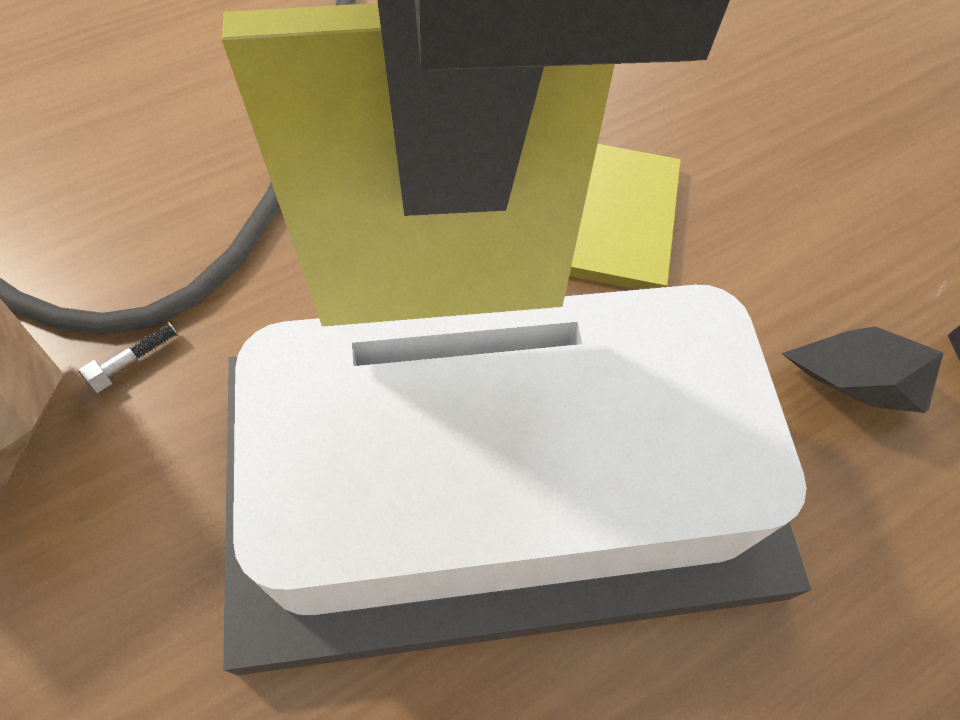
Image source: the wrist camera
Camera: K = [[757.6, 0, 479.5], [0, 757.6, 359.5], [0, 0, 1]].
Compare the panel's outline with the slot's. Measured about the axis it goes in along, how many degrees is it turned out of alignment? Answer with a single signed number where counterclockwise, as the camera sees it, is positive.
-2 degrees

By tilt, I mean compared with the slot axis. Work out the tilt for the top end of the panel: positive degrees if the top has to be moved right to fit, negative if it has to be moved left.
+2°

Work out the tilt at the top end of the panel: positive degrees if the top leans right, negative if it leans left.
-2°

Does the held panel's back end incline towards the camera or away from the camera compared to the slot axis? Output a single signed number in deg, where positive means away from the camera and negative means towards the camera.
0

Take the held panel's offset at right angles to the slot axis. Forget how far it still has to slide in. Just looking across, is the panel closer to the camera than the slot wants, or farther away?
farther away

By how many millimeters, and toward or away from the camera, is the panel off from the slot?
1.6 mm away from the camera.
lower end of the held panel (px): (442, 307)
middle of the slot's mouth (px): (468, 343)
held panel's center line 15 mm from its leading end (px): (439, 256)
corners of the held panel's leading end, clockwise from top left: (321, 306), (558, 287), (562, 307), (322, 327)
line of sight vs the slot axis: 29°

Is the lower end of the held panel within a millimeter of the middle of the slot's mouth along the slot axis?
no
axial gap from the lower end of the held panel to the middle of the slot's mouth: 9.6 mm
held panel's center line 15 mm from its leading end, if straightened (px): (442, 256)
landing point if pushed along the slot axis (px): (442, 334)
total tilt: 2°
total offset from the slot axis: 5.0 mm
